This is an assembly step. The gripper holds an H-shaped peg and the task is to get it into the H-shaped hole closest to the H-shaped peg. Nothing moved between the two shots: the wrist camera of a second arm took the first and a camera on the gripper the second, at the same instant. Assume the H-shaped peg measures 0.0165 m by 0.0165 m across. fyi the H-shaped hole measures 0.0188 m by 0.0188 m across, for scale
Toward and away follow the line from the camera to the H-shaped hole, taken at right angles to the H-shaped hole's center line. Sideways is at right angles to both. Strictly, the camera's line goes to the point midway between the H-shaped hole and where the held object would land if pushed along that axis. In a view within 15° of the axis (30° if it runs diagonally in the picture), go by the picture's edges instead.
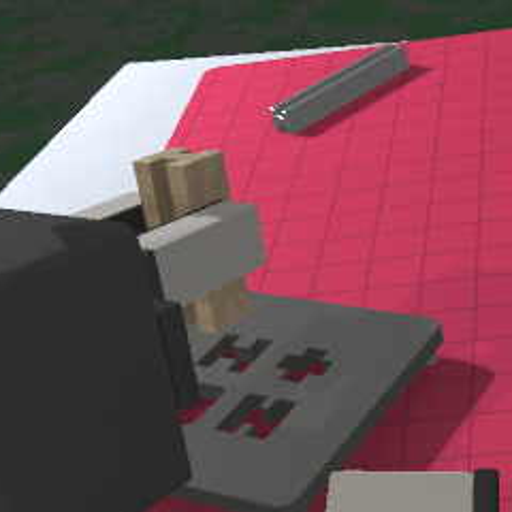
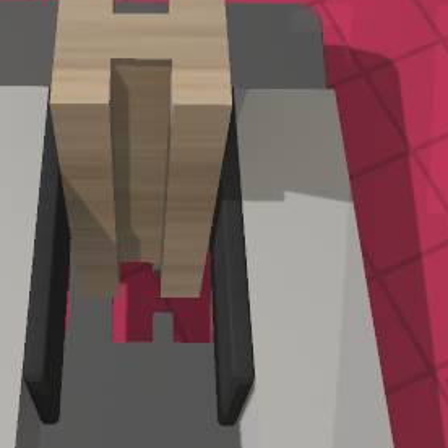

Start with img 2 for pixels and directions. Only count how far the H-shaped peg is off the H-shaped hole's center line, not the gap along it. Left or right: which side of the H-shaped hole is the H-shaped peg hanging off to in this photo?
left

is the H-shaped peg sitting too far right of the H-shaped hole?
no

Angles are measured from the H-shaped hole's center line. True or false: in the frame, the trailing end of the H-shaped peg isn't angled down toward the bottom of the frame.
True

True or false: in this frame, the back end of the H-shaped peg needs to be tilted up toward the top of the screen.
False

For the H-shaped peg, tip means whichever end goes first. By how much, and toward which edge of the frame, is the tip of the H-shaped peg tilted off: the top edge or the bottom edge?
12° toward the bottom edge
